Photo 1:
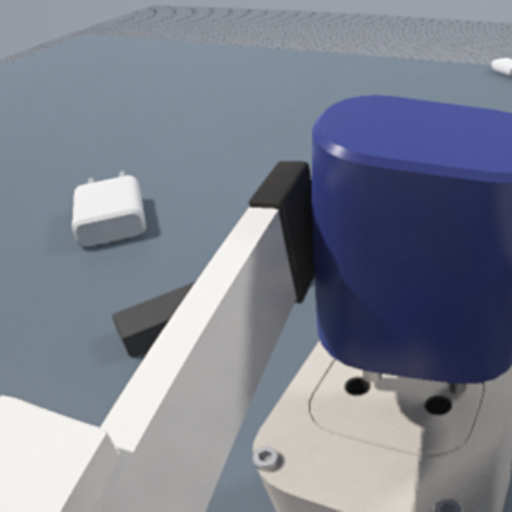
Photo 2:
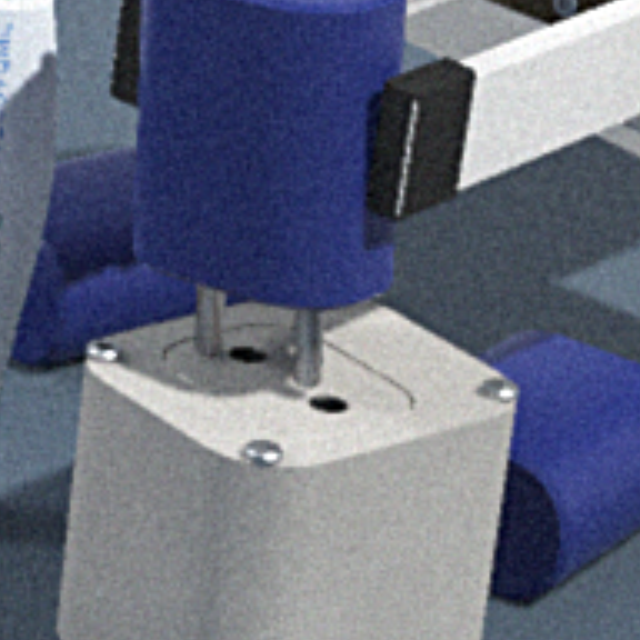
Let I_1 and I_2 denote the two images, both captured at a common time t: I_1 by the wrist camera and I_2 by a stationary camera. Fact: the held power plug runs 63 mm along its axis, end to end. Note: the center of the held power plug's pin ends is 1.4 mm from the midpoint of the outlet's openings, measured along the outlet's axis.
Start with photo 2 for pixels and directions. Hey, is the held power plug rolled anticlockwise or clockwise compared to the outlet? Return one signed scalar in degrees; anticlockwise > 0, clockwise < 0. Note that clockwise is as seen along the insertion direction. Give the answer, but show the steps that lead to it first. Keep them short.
Across its tip, its midline runs from (197, 349) to (318, 387)
Matched to the outlet, that would run from (208, 346) to (307, 390)
So it's rolled about 12° anticlockwise
Answer: 12
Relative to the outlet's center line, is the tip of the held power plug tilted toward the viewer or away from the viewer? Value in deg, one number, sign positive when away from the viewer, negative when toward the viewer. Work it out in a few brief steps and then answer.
If it were straight, the held power plug would be seen about 65° from end-on
It's seen about 70° from end-on
Its tail end leans 70 - 65 = 5° away from the viewer, so its tip points toward the viewer
Answer: -5
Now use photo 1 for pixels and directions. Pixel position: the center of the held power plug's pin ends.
(414, 382)
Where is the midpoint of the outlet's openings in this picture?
(397, 396)
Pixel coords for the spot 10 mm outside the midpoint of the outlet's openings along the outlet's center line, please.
(393, 365)
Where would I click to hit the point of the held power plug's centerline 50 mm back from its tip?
(430, 197)
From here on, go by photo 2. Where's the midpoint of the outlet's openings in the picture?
(287, 379)
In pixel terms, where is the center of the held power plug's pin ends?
(257, 368)
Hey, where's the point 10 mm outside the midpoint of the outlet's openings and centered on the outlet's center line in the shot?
(294, 320)
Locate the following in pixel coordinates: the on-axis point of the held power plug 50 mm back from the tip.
(270, 56)
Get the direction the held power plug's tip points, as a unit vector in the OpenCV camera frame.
[-0.01, 0.96, 0.26]
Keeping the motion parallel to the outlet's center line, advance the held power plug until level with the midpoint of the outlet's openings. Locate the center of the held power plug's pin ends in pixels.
(256, 376)
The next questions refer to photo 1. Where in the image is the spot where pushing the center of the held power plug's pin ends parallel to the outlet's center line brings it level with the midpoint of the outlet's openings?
(414, 386)
